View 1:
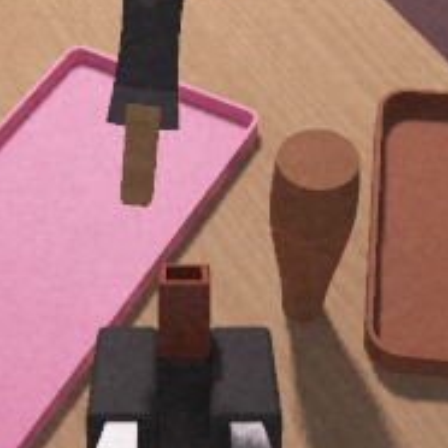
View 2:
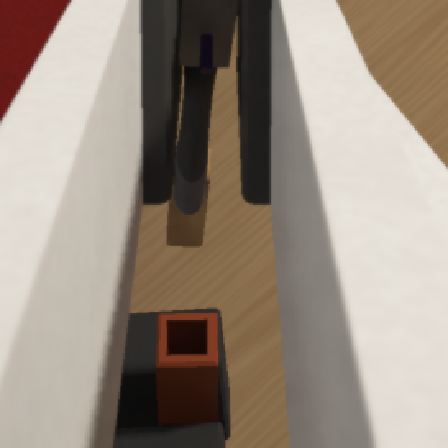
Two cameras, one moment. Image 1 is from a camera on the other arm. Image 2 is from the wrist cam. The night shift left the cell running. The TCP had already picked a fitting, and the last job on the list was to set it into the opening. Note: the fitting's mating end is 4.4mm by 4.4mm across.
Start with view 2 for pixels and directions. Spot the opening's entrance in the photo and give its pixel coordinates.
(187, 337)

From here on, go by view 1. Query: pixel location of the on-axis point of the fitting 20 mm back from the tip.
(148, 51)

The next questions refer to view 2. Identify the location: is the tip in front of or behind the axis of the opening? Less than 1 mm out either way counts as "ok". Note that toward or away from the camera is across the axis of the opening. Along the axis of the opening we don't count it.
behind

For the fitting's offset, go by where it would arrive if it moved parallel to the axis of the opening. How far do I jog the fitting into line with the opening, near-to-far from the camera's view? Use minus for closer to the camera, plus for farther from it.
-7 mm

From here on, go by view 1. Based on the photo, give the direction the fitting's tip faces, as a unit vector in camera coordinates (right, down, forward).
[-0.10, 0.91, 0.40]

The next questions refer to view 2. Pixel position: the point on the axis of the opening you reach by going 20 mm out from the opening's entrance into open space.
(184, 222)

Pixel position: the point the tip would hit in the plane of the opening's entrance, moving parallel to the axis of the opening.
(185, 292)

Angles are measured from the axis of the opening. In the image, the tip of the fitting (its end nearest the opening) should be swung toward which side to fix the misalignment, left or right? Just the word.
right

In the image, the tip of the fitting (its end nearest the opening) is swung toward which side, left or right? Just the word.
left

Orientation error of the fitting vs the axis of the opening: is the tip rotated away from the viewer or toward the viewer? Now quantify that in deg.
away, 5.8°

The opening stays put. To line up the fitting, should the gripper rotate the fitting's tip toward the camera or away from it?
Rotate the tip 5.8° toward the camera.

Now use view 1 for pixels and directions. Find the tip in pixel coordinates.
(136, 202)

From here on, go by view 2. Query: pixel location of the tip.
(184, 235)

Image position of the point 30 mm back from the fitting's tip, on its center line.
(200, 63)

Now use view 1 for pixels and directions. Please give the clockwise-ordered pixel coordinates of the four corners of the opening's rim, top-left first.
(166, 265), (201, 265), (202, 280), (166, 280)

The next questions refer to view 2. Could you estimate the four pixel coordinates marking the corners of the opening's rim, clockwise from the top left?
(166, 320), (207, 319), (207, 355), (166, 355)

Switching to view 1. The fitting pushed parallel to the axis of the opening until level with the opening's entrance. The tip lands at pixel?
(138, 273)

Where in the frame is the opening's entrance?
(184, 272)

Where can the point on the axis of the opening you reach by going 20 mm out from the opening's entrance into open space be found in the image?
(184, 133)

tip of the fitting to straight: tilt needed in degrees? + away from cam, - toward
+4.1°

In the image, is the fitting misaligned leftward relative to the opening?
Yes

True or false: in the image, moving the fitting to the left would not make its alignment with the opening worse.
False
